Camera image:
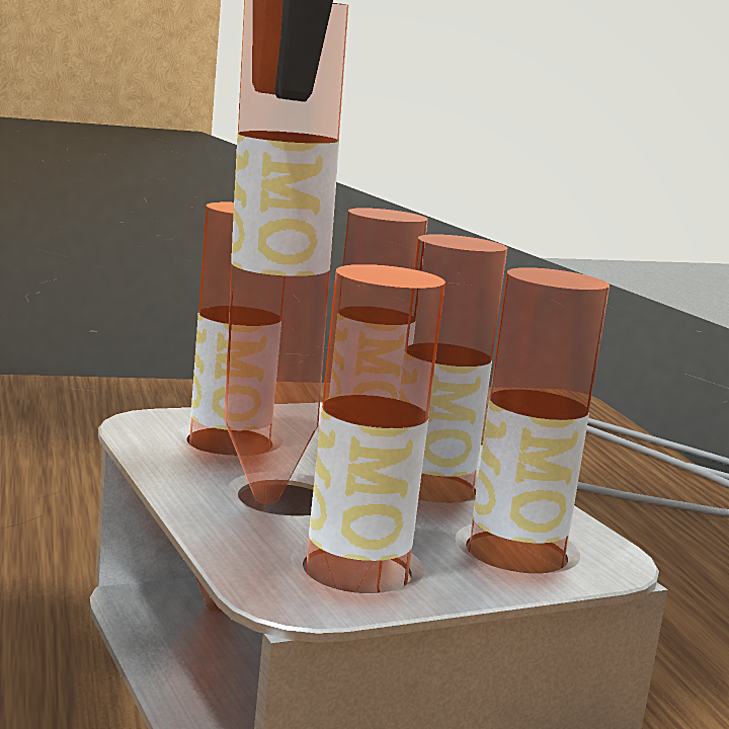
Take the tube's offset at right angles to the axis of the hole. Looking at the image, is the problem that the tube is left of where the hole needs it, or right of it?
It's left of it.
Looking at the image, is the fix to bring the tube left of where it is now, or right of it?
The fix is to bring it right.
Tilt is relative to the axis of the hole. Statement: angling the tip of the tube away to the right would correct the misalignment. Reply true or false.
false
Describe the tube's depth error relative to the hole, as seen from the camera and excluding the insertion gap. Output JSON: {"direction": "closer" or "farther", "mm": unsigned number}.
{"direction": "closer", "mm": 4.6}
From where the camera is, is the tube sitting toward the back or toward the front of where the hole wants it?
front
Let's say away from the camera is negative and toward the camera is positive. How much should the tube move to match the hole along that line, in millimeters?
-4.6 mm
